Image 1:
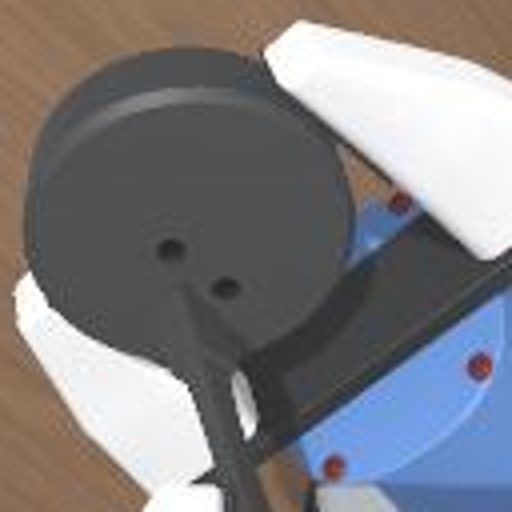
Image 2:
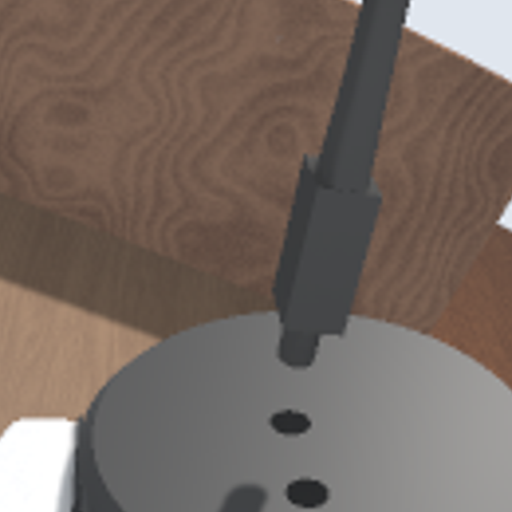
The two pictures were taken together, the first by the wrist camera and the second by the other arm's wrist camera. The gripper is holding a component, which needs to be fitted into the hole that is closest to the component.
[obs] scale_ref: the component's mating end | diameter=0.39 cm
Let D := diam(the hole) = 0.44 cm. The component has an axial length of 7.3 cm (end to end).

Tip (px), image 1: (179, 292)
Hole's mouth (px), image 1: (171, 251)
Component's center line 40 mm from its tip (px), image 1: (234, 465)
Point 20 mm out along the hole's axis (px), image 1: (177, 332)
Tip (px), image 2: (295, 357)
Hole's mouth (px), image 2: (290, 422)
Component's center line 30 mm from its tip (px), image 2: (366, 80)
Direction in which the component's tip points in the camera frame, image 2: [-0.14, 0.77, 0.62]
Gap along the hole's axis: 9.2 mm
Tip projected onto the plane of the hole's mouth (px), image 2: (289, 430)
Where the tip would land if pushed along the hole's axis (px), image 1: (176, 256)
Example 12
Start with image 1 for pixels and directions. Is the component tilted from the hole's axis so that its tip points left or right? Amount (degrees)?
Left, 7°
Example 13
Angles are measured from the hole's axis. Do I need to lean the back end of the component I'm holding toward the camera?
No.
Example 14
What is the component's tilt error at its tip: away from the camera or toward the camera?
The tip is off by 5° away from the camera.
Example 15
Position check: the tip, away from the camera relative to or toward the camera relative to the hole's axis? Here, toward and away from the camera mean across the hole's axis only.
Away
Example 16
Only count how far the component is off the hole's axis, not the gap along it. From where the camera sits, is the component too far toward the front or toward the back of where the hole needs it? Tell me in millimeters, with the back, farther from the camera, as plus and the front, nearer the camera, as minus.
+1.2 mm
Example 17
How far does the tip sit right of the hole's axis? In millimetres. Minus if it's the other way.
+0.7
